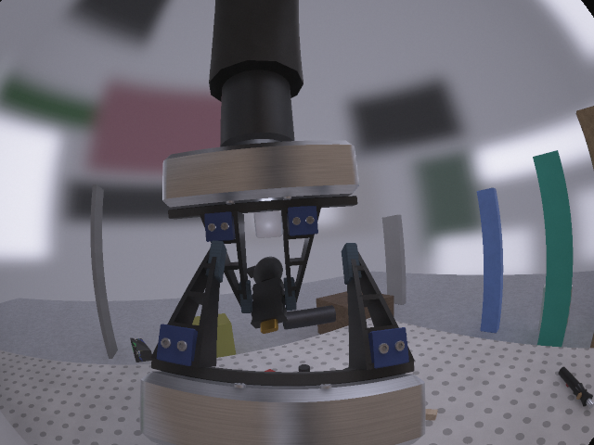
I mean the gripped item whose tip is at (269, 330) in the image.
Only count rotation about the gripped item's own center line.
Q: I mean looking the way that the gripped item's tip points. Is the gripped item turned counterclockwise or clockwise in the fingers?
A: Clockwise
